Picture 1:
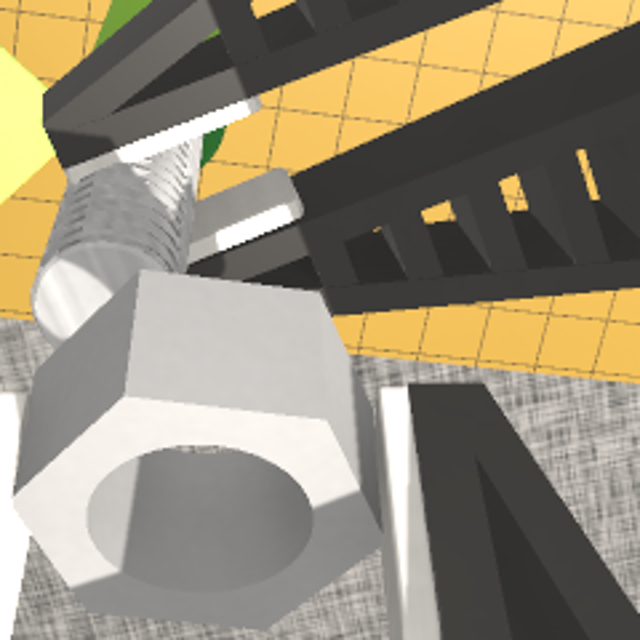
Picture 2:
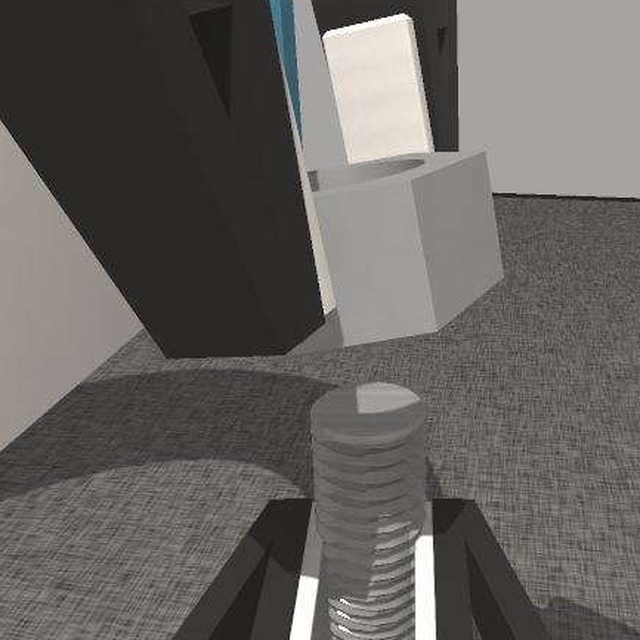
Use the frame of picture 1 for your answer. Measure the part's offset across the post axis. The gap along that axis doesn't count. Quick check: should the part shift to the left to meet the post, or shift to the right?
It should shift to the left.

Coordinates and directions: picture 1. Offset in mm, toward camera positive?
4.4 mm

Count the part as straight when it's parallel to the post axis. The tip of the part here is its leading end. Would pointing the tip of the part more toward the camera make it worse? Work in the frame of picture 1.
Yes

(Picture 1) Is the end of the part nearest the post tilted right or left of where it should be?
left

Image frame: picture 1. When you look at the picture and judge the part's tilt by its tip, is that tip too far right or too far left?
The tip is too far left.

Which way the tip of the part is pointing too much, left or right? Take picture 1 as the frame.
It points too much to the left.
